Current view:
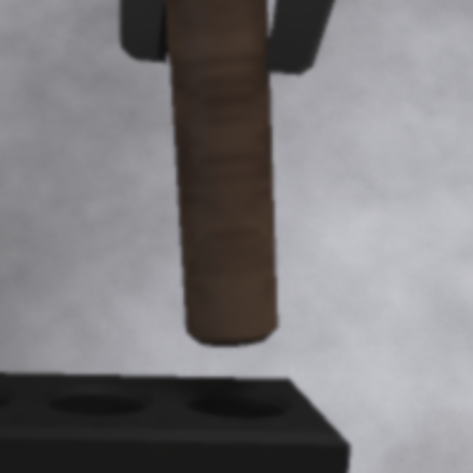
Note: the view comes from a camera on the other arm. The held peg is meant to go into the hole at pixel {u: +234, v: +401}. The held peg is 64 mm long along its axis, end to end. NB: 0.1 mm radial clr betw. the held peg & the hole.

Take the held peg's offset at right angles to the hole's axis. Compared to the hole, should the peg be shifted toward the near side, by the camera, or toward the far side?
Toward the near side, 10 mm.
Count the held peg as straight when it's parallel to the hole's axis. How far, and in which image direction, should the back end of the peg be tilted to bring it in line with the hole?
6° to the right
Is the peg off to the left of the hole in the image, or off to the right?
It's off to the left.
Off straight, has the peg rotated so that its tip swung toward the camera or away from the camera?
Away from the camera
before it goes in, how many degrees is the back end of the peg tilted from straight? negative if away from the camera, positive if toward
+2°
